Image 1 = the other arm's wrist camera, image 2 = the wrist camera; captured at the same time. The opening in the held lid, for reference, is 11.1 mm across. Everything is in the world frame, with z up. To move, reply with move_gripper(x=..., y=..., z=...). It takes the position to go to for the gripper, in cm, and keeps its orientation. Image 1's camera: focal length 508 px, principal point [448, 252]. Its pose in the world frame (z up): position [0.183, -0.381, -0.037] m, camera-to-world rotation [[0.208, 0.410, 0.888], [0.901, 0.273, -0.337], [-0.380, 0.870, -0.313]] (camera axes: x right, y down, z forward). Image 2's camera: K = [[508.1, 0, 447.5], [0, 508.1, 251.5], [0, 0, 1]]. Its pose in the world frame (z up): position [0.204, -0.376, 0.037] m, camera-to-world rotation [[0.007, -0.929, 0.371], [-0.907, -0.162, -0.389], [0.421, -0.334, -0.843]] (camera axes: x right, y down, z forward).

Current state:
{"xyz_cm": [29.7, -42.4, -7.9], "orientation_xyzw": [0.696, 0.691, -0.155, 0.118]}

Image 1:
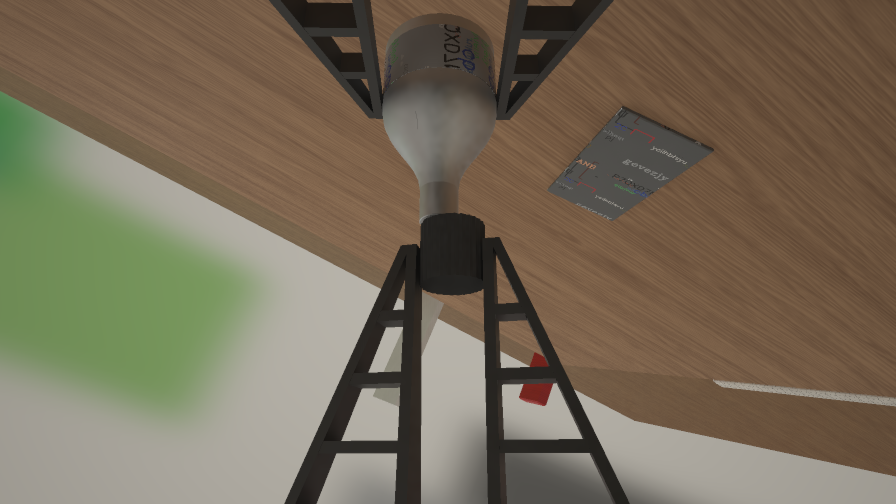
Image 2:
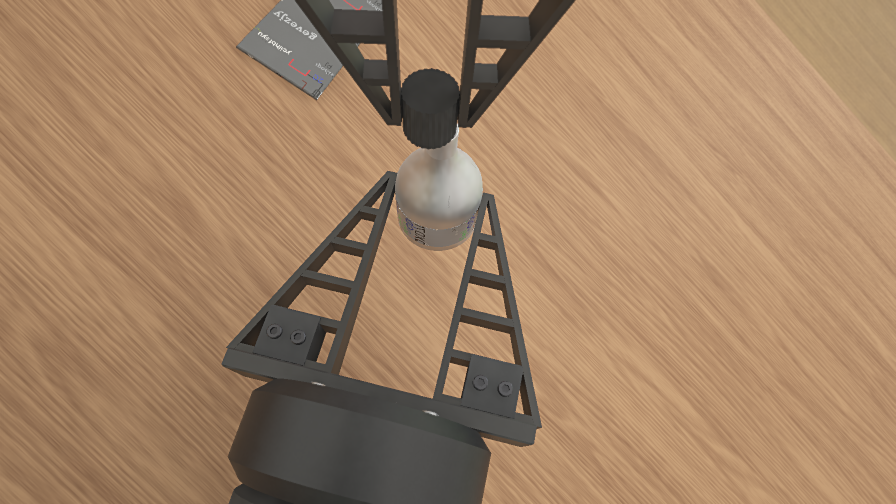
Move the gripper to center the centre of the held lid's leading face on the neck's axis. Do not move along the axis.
move_gripper(x=29.8, y=-42.8, z=-7.8)

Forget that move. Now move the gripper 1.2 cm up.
move_gripper(x=29.7, y=-42.4, z=-6.7)
